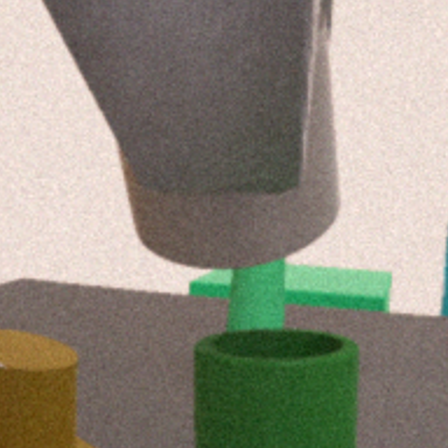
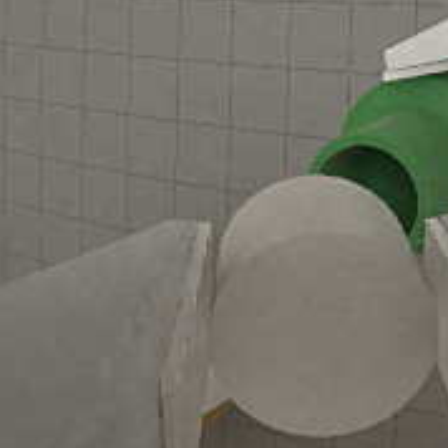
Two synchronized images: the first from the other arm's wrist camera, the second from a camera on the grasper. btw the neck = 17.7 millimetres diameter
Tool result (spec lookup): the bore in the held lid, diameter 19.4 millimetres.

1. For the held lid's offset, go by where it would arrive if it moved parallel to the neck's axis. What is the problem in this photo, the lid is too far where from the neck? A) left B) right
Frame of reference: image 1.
A

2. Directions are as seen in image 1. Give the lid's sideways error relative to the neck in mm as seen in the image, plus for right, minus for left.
-4.3 mm

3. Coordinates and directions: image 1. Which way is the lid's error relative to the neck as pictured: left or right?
Left

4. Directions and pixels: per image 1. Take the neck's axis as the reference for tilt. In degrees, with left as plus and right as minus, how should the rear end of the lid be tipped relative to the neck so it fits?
-6.3°

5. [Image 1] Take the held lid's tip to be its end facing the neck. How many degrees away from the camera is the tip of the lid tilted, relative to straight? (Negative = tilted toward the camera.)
28.8°

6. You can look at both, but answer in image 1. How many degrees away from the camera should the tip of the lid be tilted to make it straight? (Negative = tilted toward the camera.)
-28.8°

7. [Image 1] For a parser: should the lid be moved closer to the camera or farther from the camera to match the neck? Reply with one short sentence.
It should be moved closer to the camera.

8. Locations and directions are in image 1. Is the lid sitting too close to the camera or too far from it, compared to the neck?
Too far

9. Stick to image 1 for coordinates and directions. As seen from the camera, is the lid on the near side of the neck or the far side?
far
